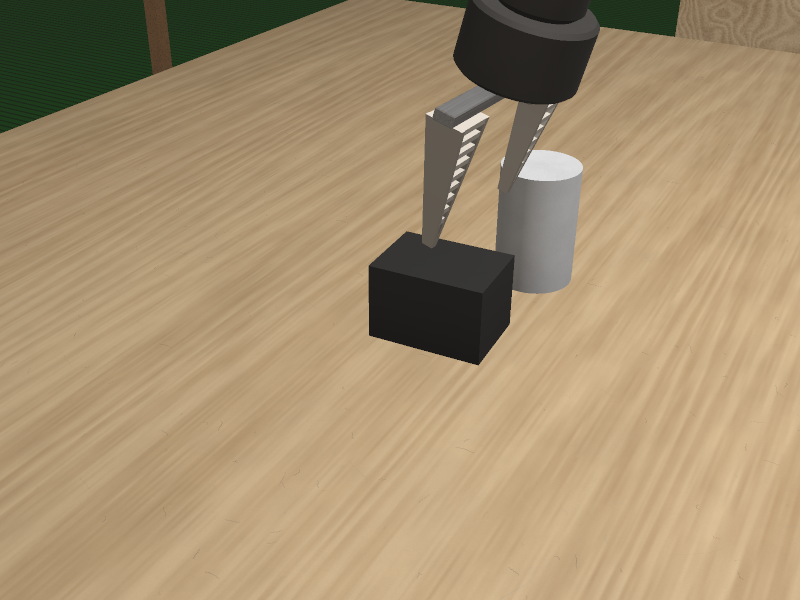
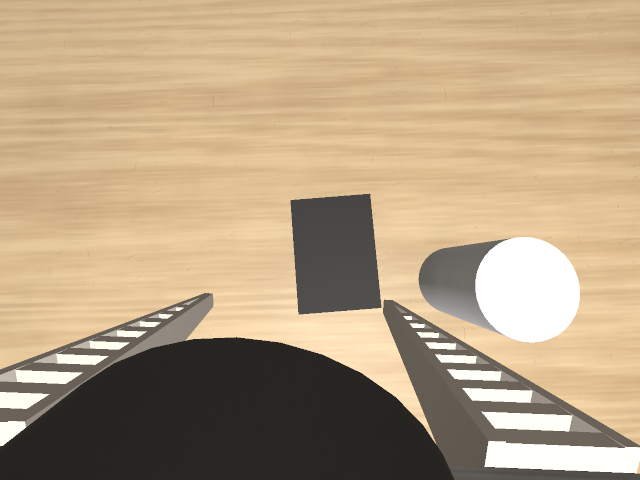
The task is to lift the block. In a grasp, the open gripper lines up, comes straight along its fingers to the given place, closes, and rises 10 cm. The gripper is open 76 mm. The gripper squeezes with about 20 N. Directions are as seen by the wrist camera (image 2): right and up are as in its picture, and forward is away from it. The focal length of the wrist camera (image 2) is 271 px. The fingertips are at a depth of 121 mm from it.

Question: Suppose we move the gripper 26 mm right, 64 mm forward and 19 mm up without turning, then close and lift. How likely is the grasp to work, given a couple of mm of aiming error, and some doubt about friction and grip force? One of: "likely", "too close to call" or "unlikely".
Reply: likely

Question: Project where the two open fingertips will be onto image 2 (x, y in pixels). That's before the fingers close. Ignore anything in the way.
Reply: (288, 251) and (400, 255)

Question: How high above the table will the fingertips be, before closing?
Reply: 27 mm
